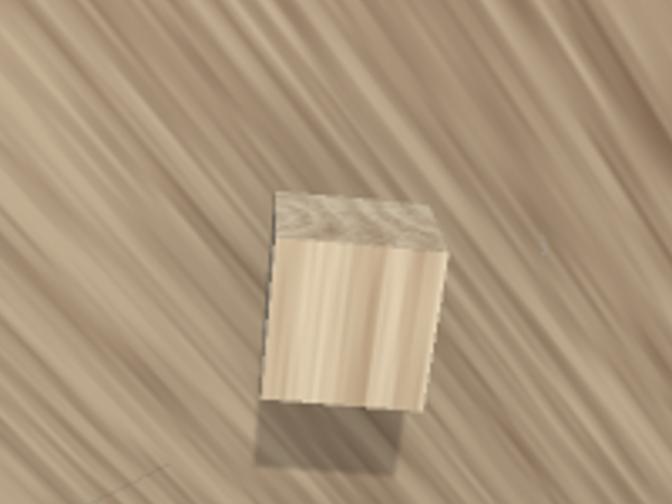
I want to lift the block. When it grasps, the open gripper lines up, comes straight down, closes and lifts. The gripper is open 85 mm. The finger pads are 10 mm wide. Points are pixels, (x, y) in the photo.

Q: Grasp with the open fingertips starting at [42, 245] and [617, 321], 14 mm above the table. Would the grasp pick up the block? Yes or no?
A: Yes
